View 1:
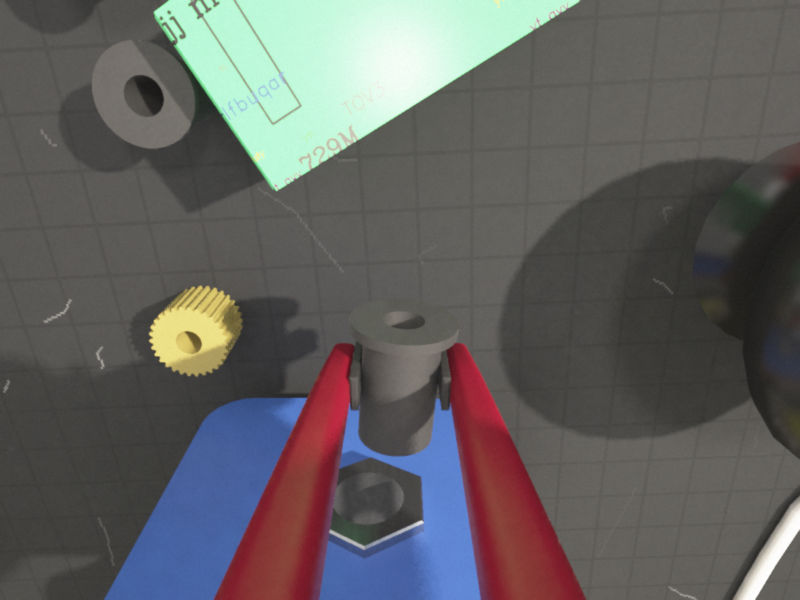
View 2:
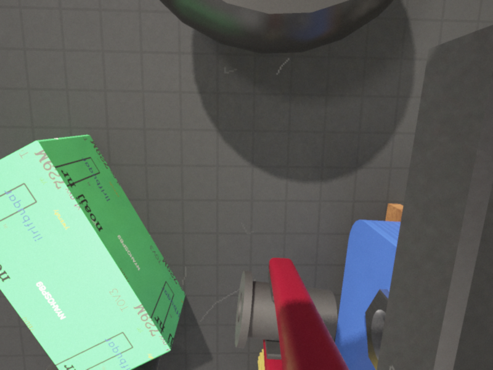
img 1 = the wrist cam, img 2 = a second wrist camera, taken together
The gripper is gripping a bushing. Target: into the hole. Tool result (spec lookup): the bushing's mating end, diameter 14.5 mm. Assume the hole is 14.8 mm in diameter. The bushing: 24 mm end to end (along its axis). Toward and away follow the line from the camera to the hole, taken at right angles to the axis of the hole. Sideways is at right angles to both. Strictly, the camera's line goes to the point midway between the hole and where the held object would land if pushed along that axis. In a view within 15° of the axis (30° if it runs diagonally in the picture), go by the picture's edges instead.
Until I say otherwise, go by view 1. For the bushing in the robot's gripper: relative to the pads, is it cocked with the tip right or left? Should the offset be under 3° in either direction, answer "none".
left
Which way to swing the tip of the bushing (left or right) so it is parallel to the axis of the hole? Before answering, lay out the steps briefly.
Tip at x=395, y=432
20 mm back along its center line: x=402, y=342
If it were straight, that would be at x=394, y=342
The difference has a component of 7.9 px right
At about 5.47 px/mm, that's 7.9 / 5.47 = 1.4 mm
Its back end leans asin(1.4 / 20) = 4° that way, so its tip points left
Final answer: right
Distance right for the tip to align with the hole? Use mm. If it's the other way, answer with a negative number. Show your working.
Tip at x=395, y=432, hole at x=368, y=497
Gap along the axis ≈ 16.2 mm
Pushed straight in, it lands at x=395, y=496
Its miss has a component of 27.3 px right
Scale that way ≈ 4.8 px/mm
Offset = 27.3 / 4.8 = 5.7 mm
Final answer: -5.7
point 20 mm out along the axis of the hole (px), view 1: x=365, y=416
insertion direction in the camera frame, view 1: [0.00, 0.92, 0.39]
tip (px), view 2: x=327, y=317
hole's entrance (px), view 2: x=382, y=337
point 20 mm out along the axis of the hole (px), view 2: x=312, y=335
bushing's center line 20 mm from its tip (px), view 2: x=256, y=309
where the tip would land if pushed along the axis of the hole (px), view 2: x=385, y=319
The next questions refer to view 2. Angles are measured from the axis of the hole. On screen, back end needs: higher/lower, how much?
Lower, 4°
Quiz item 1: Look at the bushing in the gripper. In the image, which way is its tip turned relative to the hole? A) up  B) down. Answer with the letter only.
B
